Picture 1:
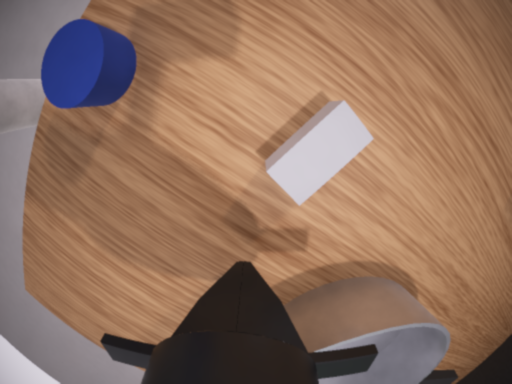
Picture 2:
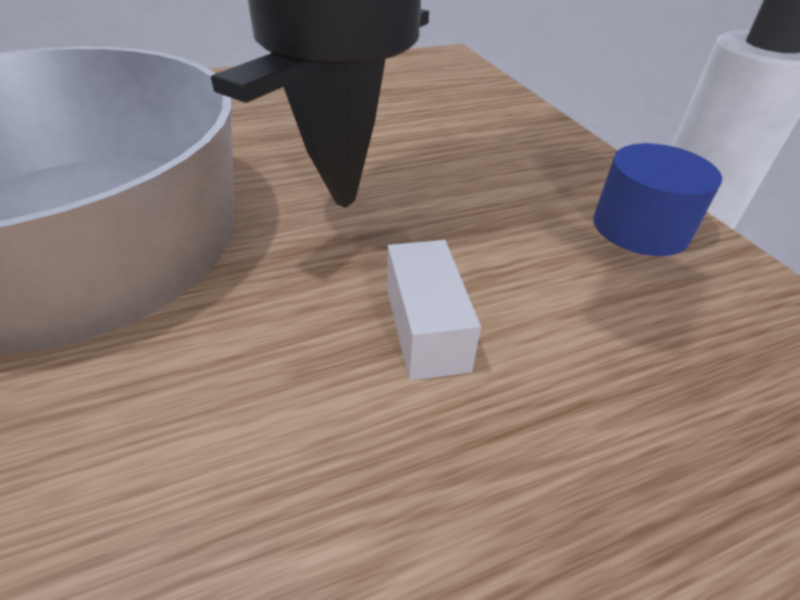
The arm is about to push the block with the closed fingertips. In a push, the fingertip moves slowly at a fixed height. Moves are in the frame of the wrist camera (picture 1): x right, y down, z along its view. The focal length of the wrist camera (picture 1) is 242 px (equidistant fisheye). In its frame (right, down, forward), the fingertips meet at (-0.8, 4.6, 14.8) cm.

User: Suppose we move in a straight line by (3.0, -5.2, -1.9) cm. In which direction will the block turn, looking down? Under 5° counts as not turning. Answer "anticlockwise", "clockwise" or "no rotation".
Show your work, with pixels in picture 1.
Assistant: The push goes from (243, 263) to (297, 179).
In picture 1, it goes mostly up.
The center of mass is at (316, 149).
The push's line passes through the center of mass.
Pushing up, through the center of mass, slides it with almost no turn.
Answer: no rotation

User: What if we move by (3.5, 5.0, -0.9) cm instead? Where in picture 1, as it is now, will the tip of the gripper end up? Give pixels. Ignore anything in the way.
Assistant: (296, 336)
